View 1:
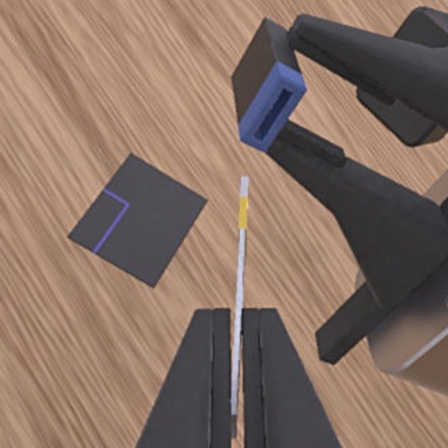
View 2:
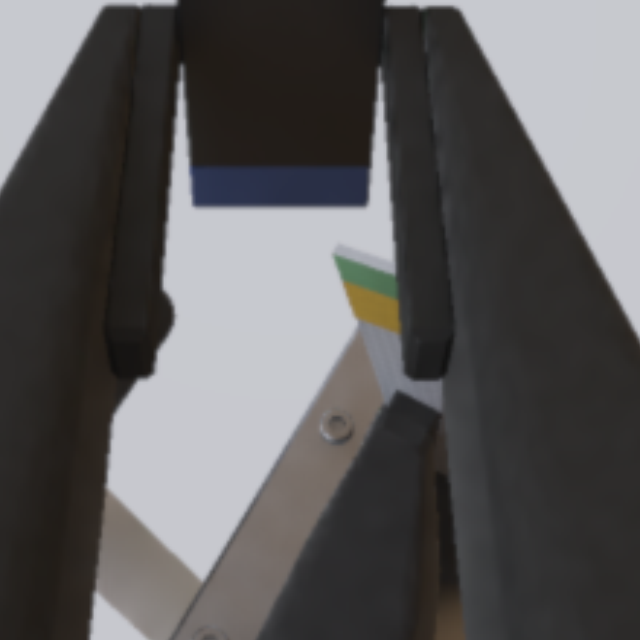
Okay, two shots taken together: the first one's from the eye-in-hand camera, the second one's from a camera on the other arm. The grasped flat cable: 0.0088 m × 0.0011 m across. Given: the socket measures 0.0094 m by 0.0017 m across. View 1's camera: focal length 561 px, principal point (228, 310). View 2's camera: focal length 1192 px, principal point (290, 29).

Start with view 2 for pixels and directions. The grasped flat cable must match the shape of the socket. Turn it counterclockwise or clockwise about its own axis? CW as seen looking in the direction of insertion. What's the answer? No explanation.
Clockwise

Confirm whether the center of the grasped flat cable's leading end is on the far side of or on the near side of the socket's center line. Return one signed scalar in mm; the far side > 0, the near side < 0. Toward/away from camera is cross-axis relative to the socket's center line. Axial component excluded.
2.2

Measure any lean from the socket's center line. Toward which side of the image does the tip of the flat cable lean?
Left

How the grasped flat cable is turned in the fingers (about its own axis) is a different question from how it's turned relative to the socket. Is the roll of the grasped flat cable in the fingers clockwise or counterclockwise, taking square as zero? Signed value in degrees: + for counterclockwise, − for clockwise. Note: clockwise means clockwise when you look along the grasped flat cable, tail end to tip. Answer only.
-0.1

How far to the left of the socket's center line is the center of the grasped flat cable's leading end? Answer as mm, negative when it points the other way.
-8.2

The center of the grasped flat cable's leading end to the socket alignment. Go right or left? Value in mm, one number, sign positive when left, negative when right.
8.2
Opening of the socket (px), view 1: (272, 117)
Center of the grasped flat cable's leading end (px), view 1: (244, 196)
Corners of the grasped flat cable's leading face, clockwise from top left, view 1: (241, 176), (248, 176), (248, 215), (241, 215)
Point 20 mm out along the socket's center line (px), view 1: (289, 188)
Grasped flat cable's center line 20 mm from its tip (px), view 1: (239, 306)
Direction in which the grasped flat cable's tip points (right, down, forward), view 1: [0.05, -0.86, 0.51]
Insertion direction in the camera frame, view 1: [-0.06, -0.73, 0.68]
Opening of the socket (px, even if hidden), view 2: (280, 183)
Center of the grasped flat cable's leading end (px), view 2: (380, 263)
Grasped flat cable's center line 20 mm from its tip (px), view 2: (417, 385)
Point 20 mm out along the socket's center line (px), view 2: (279, 330)
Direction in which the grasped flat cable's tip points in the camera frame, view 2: [-0.22, -0.71, -0.67]
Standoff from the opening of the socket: 12.4 mm
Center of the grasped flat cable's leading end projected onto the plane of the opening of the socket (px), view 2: (390, 167)
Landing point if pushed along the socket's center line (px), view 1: (238, 153)

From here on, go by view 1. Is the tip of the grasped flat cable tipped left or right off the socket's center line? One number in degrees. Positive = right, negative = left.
8.6

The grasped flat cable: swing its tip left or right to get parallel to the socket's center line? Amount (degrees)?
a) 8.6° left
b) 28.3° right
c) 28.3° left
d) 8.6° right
a
